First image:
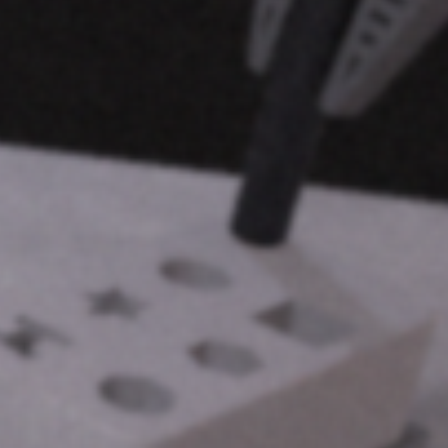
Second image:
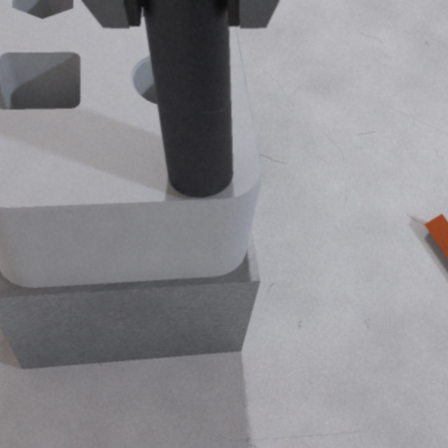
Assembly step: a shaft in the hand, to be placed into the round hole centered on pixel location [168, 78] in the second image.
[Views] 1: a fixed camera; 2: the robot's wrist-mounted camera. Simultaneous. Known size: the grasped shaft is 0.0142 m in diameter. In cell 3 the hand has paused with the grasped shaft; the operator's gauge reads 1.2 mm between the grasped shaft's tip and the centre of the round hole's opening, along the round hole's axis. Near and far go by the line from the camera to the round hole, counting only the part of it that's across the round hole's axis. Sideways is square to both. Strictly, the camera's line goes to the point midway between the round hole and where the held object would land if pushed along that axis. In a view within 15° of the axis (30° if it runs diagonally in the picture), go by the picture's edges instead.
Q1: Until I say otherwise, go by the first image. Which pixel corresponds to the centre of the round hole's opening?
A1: [196, 272]
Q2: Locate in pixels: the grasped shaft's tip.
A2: [257, 232]
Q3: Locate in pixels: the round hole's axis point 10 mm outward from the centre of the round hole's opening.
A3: [205, 234]
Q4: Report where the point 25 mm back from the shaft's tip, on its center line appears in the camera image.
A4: [283, 144]
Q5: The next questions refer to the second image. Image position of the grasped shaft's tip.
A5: [200, 173]
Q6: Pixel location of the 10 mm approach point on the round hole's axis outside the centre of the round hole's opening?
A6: [169, 45]
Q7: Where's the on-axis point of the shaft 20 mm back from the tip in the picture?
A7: [194, 99]
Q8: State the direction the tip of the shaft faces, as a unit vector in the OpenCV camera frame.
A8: [0.00, 0.59, 0.81]
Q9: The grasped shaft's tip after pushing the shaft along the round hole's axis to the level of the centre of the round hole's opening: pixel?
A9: [200, 176]
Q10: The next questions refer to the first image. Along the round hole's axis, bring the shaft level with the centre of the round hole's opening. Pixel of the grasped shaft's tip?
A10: [256, 236]
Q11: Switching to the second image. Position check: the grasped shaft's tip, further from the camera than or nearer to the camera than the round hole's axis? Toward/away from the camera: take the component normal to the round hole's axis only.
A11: Nearer
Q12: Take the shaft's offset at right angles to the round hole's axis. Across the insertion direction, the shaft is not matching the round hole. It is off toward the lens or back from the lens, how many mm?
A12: Toward the lens, 29 mm.
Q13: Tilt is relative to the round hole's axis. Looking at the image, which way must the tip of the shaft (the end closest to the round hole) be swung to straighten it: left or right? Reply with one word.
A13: left
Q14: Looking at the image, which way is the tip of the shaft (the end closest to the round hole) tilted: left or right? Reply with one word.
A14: right
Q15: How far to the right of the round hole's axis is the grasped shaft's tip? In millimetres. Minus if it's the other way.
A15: 8
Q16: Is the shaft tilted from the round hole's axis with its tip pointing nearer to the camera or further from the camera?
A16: Nearer
